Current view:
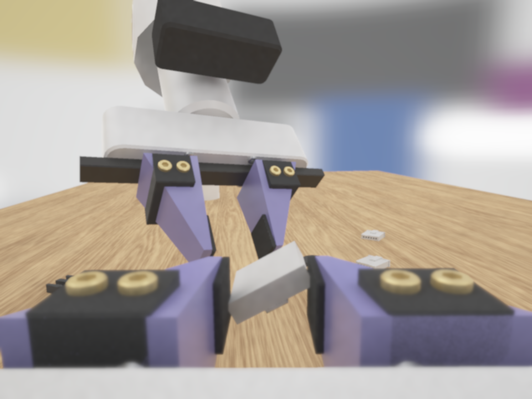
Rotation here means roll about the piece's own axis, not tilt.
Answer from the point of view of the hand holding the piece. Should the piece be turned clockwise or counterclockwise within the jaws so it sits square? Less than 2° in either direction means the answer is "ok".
clockwise
